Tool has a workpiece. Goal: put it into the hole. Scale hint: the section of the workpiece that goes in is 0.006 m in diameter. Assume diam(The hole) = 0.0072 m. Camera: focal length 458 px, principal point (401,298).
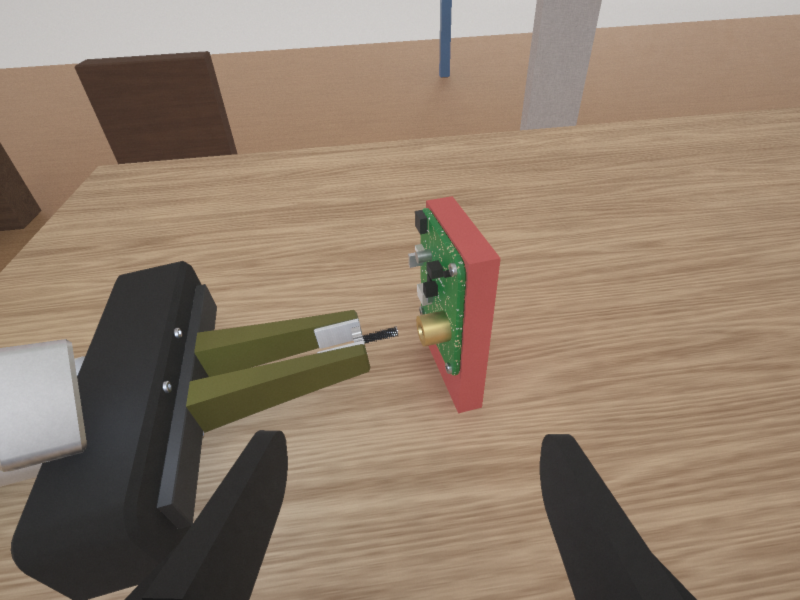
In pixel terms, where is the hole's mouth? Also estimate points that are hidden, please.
(420,331)
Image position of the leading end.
(397,331)
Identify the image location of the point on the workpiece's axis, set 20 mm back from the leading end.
(358,340)
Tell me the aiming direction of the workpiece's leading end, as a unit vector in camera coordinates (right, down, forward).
[0.97, -0.24, 0.10]
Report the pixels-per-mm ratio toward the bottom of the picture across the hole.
2.0
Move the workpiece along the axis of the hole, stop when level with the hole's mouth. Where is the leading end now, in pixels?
(419,326)
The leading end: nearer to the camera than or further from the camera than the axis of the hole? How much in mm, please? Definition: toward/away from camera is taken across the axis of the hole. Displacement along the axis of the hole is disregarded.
Can't tell exactly from this view: somewhere between 2.0 mm nearer and 9.0 mm further. A closer look or another angle would help.
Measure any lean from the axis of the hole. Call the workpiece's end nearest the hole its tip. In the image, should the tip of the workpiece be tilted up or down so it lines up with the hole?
down
